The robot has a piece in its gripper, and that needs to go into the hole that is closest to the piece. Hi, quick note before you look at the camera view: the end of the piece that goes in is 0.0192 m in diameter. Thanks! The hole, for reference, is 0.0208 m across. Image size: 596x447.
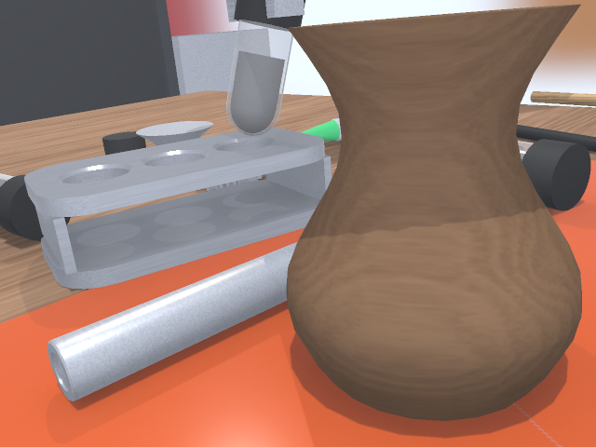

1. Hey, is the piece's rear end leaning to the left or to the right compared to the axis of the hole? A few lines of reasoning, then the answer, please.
Lower end at (248, 134)
30 mm back along its center line: (263, 49)
If it were straight, that would be at (239, 47)
The difference has a component of 23.7 px to the right
At about 2.9 px/mm, that's 23.7 / 2.9 = 8.2 mm
Its rear end leans asin(8.2 / 30) = 16° that way, so its lower end points to the left
=> Right

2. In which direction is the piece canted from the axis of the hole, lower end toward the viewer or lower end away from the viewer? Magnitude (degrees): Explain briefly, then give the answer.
If it were straight, the piece would be seen about 80° from end-on
It's seen about 82° from end-on
Its rear end leans 82 - 80 = 2° away from the viewer, so its lower end points toward the viewer
=> Toward, 2°

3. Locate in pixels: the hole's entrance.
(244, 143)

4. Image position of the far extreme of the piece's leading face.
(248, 133)

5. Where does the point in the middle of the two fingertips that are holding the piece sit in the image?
(264, 18)

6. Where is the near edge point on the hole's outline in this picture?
(244, 149)

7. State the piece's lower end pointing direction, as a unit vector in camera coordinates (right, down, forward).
[-0.19, 0.94, 0.27]

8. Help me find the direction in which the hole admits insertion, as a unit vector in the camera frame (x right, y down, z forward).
[0.08, 0.94, 0.34]

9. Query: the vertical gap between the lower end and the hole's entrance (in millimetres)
3.4 mm

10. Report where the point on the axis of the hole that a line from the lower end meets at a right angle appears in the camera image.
(243, 134)

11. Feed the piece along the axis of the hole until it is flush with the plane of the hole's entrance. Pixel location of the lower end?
(249, 143)

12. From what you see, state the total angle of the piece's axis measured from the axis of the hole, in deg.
16°
